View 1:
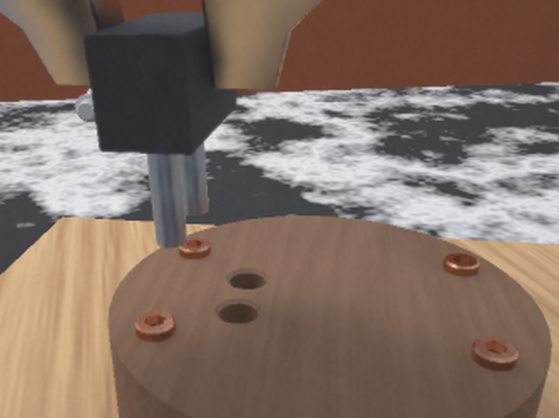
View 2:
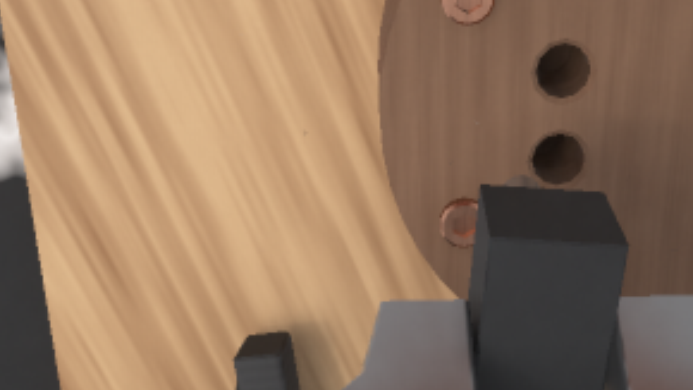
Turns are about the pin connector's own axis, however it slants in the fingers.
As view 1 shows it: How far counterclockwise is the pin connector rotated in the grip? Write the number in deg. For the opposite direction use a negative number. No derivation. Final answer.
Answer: -4
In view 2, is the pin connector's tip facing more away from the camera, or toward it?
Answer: Away
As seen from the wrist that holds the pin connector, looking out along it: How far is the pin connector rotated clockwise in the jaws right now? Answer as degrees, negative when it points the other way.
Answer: 4
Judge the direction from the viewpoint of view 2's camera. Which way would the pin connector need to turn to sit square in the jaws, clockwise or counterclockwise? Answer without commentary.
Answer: Counterclockwise
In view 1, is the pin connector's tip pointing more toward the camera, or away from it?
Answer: Away
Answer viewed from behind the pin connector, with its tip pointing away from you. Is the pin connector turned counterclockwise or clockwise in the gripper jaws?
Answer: Clockwise
